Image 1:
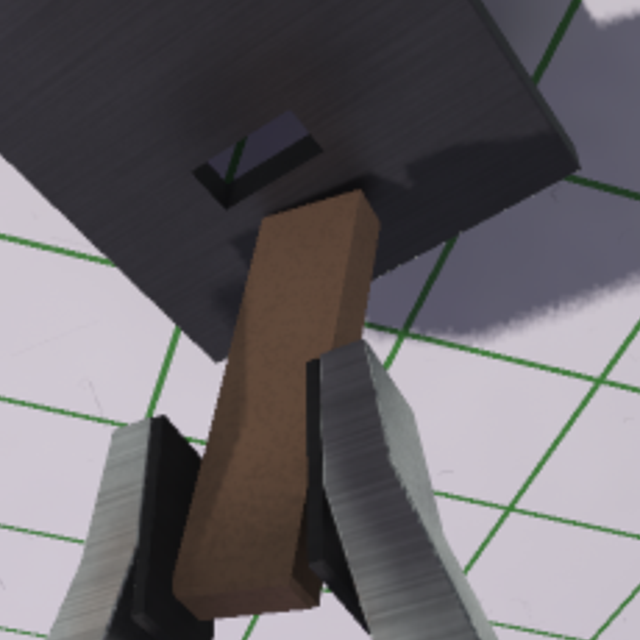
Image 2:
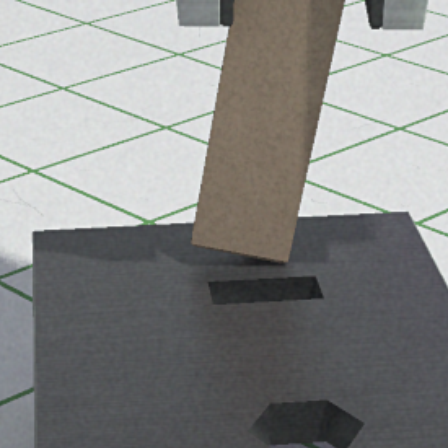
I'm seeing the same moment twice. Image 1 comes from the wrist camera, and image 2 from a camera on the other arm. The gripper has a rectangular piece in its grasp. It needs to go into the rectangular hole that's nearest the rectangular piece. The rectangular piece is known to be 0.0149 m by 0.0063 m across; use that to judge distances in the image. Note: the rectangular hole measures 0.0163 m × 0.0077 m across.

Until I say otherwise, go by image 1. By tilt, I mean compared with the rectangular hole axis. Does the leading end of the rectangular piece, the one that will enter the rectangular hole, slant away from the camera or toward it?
toward
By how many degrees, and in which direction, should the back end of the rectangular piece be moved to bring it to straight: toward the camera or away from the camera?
6.8°, toward the camera
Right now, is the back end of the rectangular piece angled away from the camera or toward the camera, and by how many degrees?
Away from the camera, 6.8 degrees
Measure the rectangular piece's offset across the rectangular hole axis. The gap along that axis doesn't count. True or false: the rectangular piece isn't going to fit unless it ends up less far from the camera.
True
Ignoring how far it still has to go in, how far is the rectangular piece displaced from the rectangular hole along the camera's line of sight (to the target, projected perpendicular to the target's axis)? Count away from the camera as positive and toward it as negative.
+8.0 mm
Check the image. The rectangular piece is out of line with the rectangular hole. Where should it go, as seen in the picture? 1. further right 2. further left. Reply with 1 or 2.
2
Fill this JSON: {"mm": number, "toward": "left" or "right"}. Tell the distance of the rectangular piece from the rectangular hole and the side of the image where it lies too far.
{"mm": 8.7, "toward": "right"}
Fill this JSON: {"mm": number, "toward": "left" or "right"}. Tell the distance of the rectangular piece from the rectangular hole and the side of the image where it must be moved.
{"mm": 8.7, "toward": "left"}
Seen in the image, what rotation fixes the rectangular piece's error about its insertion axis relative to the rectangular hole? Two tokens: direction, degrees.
anticlockwise 7.9
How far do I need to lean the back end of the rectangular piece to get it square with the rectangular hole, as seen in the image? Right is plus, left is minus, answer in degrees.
9.0°
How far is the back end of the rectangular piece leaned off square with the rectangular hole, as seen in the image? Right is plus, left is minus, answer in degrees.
-9.0°
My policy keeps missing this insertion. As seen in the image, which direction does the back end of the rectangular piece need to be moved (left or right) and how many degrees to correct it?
Right, 9.0 degrees
